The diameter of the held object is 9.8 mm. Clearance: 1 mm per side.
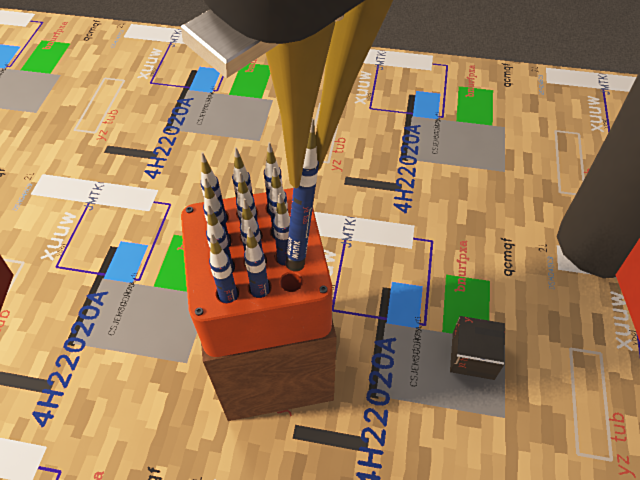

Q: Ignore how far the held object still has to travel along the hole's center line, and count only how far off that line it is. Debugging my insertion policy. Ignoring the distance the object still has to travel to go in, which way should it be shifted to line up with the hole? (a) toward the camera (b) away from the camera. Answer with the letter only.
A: b
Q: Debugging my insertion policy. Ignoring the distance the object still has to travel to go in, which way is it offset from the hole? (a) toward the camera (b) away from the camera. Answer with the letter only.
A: a
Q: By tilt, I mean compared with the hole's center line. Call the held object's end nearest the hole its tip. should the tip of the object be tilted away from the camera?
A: yes
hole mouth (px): [291, 281]
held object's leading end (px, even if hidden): [294, 265]
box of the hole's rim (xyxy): [280, 272, 302, 291]
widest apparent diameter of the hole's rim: 22 px
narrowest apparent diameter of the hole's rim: 19 px
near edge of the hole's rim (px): [291, 291]
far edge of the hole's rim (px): [290, 272]
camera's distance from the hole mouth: 31.9 cm
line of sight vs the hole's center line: 31°
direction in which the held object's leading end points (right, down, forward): [-0.11, 0.69, 0.72]
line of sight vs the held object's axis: 42°
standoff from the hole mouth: 21.2 mm
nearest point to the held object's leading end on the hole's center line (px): [289, 260]
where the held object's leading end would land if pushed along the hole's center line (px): [296, 286]
